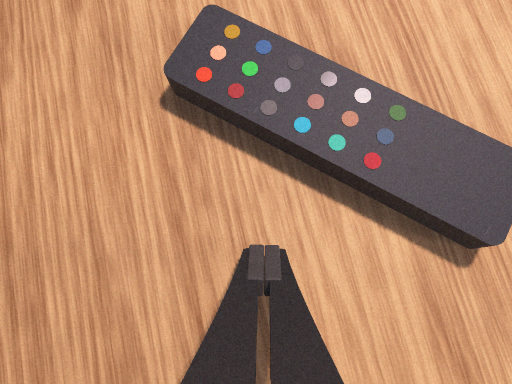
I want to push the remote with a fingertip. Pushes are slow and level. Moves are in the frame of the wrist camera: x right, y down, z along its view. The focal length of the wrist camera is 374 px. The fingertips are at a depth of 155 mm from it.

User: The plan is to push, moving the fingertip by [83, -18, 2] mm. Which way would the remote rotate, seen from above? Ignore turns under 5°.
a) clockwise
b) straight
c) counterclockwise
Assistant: c
